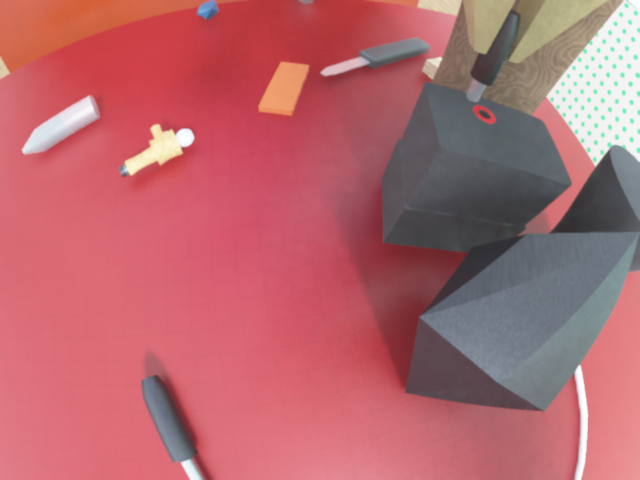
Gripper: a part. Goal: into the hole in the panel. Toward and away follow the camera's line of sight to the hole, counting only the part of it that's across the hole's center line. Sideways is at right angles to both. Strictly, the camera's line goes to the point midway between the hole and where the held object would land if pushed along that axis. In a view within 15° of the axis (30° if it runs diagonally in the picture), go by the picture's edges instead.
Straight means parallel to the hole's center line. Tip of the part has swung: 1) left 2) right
2
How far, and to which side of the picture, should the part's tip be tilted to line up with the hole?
2° to the left
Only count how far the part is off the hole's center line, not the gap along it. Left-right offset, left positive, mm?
7.5 mm
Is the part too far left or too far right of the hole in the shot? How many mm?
Left, 7.5 mm
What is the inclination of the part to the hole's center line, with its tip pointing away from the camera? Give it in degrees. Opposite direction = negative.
2
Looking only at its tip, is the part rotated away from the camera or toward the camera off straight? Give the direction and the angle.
Away from the camera, 2°
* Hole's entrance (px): (484, 114)
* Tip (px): (471, 99)
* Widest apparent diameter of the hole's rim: 15 px
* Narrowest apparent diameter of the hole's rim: 7 px
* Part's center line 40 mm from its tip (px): (511, 13)
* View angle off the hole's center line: 61 deg
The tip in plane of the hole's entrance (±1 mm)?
No
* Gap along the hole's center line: 2.9 mm
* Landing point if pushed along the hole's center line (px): (468, 104)
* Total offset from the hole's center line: 7.5 mm
